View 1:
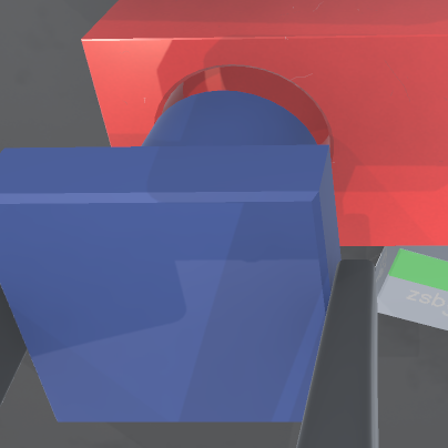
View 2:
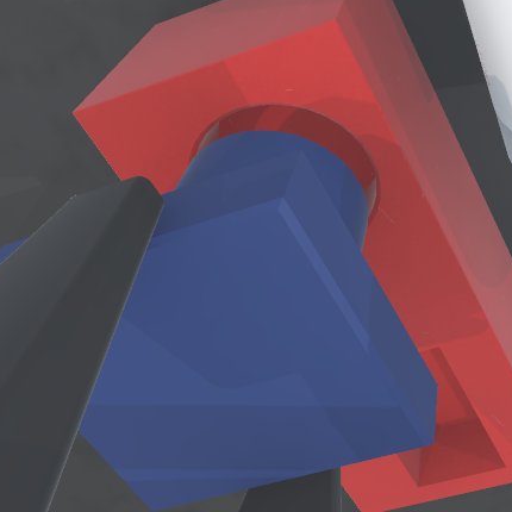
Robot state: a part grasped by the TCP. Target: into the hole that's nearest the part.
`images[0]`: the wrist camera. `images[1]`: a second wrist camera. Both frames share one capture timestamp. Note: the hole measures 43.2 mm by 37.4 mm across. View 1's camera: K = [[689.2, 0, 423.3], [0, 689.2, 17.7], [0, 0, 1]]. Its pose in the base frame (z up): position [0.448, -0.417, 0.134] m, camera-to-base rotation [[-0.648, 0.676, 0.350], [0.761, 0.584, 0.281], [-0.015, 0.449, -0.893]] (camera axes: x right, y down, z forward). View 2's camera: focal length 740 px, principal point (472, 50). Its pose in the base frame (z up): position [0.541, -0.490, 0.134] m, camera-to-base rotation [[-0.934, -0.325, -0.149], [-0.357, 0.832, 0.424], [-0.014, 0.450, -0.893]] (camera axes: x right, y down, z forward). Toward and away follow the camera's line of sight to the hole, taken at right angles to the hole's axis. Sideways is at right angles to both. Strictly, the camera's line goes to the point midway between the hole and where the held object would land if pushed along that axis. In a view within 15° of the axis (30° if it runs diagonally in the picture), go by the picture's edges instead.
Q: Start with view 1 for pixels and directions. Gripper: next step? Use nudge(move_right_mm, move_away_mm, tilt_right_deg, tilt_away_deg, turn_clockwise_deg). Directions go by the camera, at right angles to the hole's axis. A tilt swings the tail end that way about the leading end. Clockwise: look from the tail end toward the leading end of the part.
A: nudge(-0.1, -0.2, 0, 0, 0)
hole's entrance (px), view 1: (244, 141)
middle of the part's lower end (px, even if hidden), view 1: (236, 162)
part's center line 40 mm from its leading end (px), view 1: (171, 322)
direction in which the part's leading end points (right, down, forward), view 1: [0.01, -0.45, 0.89]
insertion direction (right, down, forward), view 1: [0.01, -0.45, 0.89]
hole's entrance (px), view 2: (284, 185)
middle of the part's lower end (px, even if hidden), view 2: (275, 206)
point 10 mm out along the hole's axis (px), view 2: (272, 217)
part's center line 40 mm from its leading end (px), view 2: (207, 379)
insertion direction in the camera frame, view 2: [0.01, -0.45, 0.89]
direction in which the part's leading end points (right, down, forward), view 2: [0.01, -0.45, 0.89]
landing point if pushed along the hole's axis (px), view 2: (283, 185)
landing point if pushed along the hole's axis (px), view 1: (244, 142)
